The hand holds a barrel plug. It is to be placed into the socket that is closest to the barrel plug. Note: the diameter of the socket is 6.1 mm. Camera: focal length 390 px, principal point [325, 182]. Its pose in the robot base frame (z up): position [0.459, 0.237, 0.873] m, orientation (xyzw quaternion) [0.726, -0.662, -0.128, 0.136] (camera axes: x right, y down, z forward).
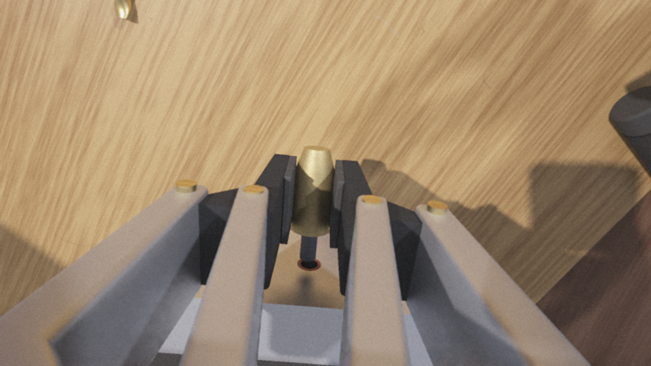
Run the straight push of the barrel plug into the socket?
Not yet. Swing the barrel plug's back end 6 deg nearer to the camera, pivoting on its tip. Move the barrel plug 1 mm to the right and 3 mm further from the camera. Then slide it straight in.
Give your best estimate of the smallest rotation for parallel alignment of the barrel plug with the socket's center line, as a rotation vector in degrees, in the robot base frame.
[0, -6, 0]
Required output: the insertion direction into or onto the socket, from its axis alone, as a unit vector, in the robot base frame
[-1.00, 0.00, 0.00]
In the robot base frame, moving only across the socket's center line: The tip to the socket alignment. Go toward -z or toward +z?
-z
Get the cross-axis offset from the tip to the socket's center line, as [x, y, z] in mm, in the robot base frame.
[0.0, -0.7, -2.9]
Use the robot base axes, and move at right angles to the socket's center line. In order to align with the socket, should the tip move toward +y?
no
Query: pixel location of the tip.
[307, 259]
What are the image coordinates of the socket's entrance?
[309, 264]
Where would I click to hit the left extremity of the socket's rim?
[300, 263]
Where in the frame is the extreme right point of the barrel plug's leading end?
[313, 260]
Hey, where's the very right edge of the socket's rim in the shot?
[317, 264]
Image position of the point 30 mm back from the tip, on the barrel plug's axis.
[314, 173]
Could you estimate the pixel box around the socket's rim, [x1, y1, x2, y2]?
[300, 259, 317, 269]
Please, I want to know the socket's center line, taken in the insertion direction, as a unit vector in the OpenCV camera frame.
[-0.09, 0.93, 0.37]
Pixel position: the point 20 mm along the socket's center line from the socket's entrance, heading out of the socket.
[313, 212]
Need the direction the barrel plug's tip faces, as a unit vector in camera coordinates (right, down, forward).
[-0.09, 0.96, 0.26]
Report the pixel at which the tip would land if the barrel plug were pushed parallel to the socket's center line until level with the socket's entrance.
[306, 268]
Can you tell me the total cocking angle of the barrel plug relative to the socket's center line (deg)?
6 deg
